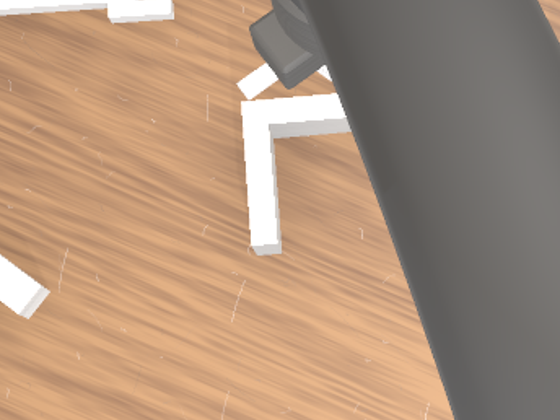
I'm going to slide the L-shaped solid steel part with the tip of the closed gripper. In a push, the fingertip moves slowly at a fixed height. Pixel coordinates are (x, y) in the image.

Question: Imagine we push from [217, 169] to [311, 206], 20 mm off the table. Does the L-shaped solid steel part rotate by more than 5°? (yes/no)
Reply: yes
